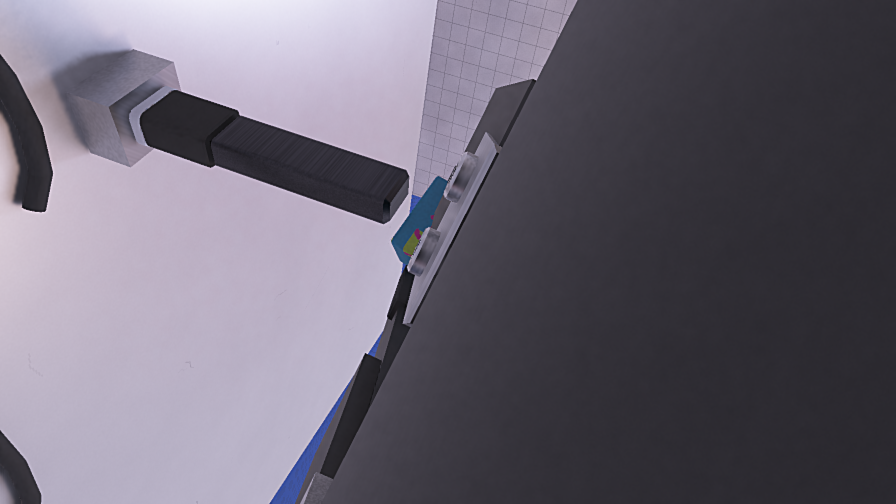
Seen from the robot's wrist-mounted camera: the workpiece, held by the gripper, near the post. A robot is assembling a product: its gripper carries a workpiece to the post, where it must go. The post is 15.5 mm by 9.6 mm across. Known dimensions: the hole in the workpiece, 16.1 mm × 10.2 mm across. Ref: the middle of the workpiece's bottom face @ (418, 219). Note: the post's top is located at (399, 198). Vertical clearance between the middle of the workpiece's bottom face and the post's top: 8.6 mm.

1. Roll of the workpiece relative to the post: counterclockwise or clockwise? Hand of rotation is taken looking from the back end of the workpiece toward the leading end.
counterclockwise
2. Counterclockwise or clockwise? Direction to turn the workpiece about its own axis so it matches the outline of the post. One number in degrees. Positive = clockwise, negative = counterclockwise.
25
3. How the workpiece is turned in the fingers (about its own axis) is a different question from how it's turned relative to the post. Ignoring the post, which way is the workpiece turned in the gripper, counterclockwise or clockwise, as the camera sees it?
It's turned clockwise in the gripper.
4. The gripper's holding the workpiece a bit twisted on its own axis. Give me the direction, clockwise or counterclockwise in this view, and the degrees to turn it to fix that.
Counterclockwise, 28°
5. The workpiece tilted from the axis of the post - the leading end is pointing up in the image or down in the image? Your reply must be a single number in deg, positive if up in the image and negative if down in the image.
11
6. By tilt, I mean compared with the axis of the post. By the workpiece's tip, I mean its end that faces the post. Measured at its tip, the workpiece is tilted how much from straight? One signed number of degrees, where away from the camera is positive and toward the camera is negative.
+5°
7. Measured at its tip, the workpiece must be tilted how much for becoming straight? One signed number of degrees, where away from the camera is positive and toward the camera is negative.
-5°
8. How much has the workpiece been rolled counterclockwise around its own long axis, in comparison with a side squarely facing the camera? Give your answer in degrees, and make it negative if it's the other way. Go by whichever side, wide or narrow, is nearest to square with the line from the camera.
-16
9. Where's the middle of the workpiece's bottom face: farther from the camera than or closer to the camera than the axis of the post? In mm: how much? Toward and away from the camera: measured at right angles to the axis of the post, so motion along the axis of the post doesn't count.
6.4 mm closer
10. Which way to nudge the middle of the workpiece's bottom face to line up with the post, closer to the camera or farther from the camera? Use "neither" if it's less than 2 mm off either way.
farther
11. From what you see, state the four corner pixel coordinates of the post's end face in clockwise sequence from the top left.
(409, 176), (408, 194), (389, 221), (390, 203)
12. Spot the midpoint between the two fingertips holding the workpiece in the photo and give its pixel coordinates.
(460, 239)
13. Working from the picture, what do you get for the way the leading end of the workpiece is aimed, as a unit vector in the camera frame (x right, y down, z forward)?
[-0.83, -0.49, 0.26]
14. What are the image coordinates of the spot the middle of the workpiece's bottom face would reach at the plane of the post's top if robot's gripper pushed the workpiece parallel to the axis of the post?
(388, 209)
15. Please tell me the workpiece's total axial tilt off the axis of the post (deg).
12
